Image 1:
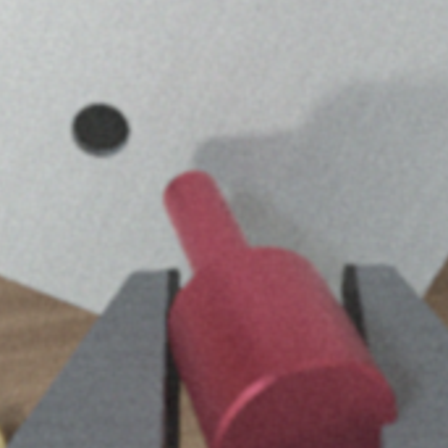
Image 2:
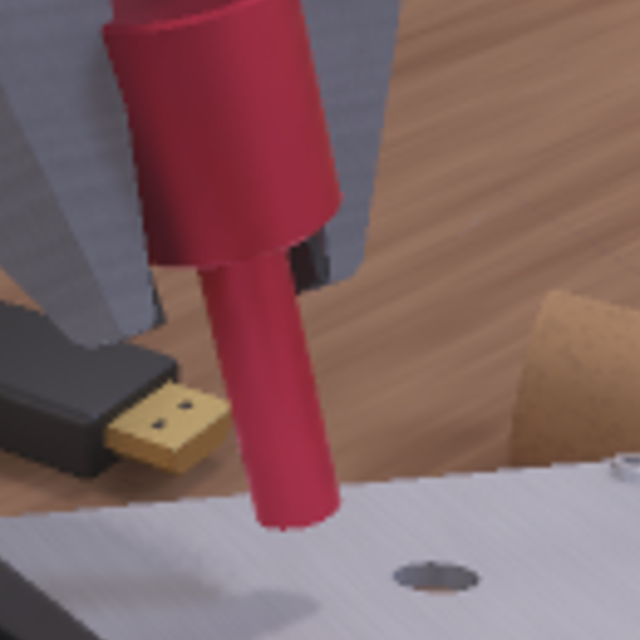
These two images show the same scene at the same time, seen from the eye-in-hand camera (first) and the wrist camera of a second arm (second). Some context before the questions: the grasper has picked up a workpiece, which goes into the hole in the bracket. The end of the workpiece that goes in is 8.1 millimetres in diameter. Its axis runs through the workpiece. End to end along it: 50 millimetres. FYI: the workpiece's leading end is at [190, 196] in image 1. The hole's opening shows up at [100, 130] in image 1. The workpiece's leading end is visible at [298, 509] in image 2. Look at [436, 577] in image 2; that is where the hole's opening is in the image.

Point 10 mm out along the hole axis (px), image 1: [93, 159]
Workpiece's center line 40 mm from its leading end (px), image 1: [279, 380]
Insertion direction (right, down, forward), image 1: [0.00, -0.45, 0.89]
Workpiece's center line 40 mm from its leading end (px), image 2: [204, 95]
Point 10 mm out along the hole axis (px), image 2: [441, 477]
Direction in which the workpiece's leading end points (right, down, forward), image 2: [0.18, 0.81, 0.55]
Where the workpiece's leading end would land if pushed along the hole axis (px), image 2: [296, 591]
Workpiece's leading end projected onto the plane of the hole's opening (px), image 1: [191, 171]
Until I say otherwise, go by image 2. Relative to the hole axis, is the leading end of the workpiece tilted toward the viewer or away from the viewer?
Away
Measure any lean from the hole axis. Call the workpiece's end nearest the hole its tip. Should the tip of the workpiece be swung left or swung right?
It should be swung left.
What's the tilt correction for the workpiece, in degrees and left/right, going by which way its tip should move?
13° left
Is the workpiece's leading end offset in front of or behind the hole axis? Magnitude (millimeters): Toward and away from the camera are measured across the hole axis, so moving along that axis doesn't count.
In front, 5.4 mm
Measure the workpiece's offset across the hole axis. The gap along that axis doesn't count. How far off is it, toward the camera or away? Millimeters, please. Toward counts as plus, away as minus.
+5.4 mm
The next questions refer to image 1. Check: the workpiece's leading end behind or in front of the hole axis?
Behind
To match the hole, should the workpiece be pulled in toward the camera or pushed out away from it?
Pulled in
